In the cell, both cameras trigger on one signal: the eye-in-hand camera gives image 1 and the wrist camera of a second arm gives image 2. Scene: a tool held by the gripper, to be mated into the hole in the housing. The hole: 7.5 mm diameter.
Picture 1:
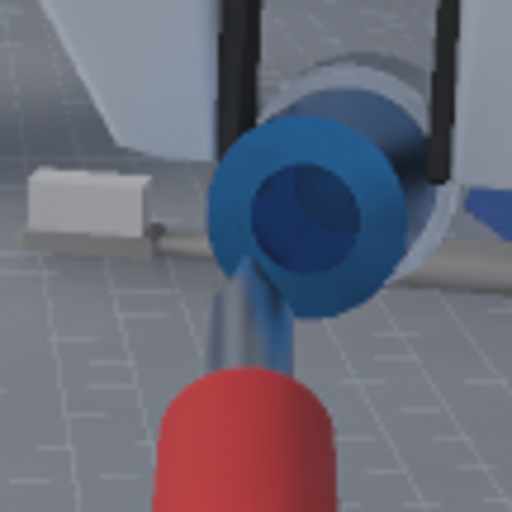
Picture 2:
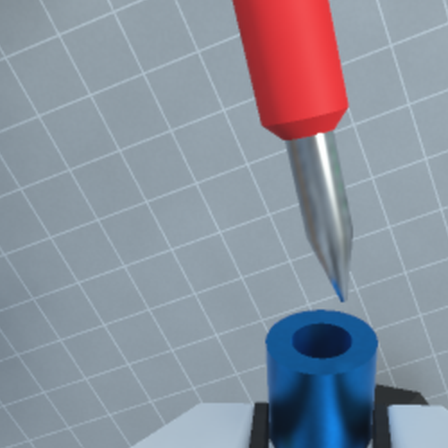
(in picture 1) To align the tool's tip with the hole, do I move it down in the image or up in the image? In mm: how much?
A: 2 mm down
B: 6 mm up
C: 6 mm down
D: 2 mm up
D
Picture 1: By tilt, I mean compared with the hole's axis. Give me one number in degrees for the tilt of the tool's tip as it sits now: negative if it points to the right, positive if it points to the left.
+12°
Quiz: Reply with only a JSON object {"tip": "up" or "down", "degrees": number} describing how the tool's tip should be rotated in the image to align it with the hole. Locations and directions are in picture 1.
{"tip": "down", "degrees": 15}
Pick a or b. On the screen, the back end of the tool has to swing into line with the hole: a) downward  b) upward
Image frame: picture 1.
b
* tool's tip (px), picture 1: (250, 260)
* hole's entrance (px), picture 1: (305, 219)
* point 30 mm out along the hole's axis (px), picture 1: (191, 328)
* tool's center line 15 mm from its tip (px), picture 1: (247, 380)
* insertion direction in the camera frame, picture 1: [0.20, -0.31, 0.93]
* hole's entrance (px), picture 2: (321, 340)
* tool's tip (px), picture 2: (344, 300)
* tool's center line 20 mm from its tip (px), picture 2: (308, 132)
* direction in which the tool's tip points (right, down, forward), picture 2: [0.20, 0.91, 0.35]
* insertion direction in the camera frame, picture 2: [-0.02, 0.81, 0.59]
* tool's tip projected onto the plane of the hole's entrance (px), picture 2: (343, 330)
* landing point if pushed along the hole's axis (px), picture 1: (264, 247)
